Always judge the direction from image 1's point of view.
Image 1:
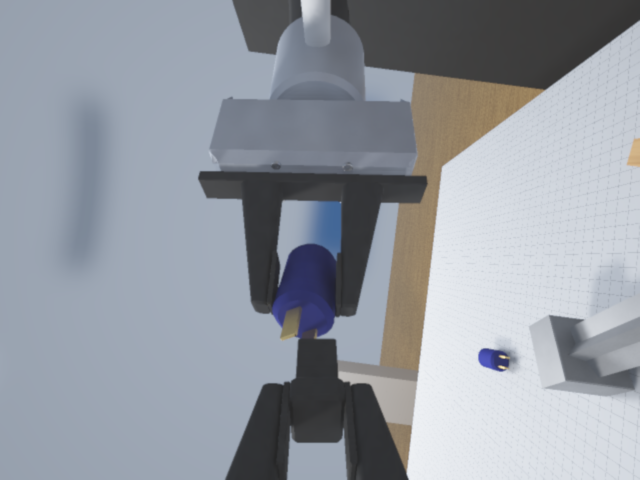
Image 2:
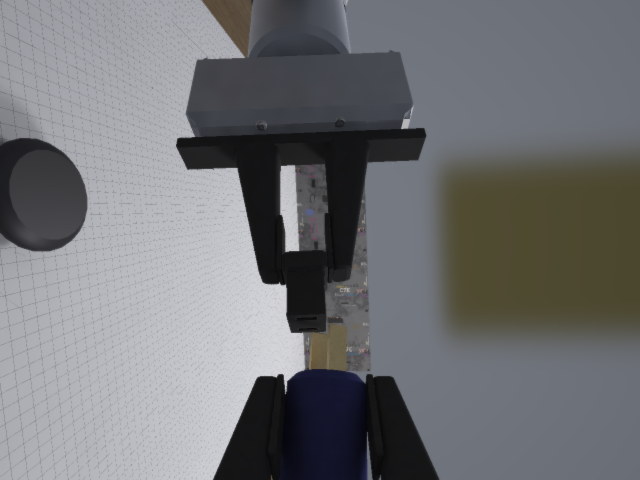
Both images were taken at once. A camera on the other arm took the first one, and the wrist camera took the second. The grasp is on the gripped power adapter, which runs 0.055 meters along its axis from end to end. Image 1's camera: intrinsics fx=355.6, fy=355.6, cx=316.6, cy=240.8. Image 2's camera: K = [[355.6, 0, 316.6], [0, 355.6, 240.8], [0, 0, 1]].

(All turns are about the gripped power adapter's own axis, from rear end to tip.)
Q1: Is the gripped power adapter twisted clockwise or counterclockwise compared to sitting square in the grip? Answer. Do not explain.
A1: Counterclockwise
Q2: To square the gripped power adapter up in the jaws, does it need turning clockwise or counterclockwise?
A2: Clockwise
